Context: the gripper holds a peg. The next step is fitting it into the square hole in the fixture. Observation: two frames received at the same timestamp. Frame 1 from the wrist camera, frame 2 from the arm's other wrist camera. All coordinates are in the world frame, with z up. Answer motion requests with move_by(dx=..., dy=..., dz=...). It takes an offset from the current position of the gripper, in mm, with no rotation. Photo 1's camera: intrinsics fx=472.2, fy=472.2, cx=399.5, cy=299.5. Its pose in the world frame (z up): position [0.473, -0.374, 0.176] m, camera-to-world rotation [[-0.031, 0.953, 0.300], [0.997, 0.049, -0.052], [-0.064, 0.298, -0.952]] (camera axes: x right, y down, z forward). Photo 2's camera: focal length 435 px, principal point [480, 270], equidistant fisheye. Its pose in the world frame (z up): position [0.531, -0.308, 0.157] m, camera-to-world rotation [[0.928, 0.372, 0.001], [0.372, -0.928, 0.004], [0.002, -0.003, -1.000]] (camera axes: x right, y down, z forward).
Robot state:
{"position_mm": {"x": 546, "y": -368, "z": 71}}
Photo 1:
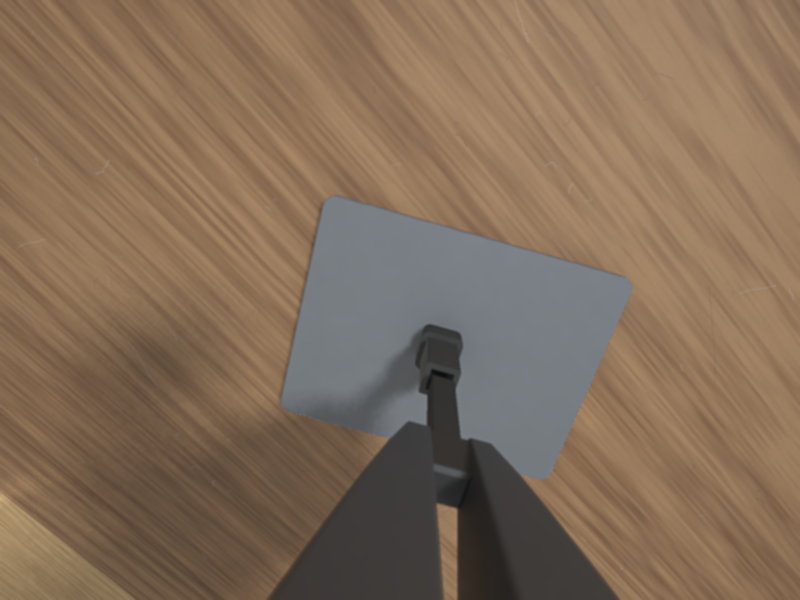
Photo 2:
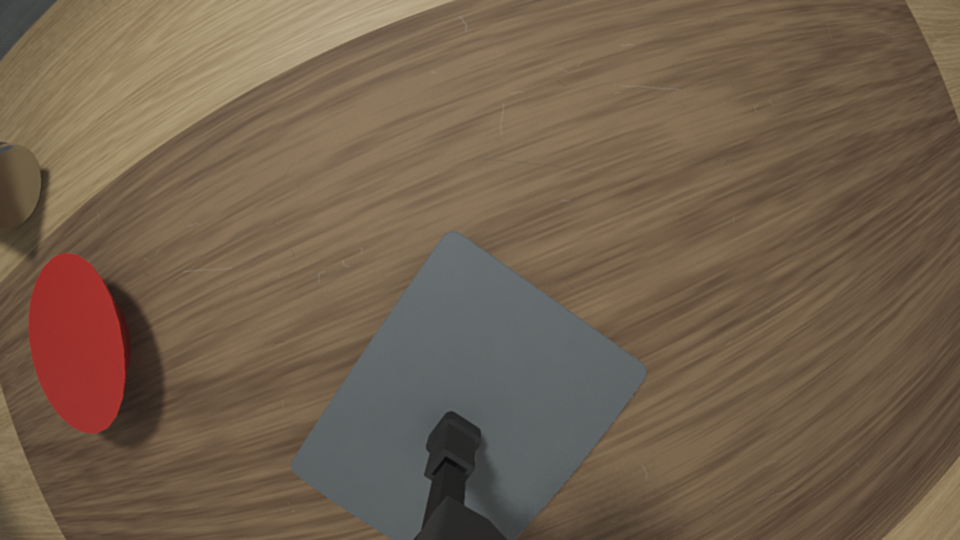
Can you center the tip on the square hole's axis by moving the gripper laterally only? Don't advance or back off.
move_by(dx=0, dy=0, dz=0)
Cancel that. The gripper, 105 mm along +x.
move_by(dx=105, dy=0, dz=0)
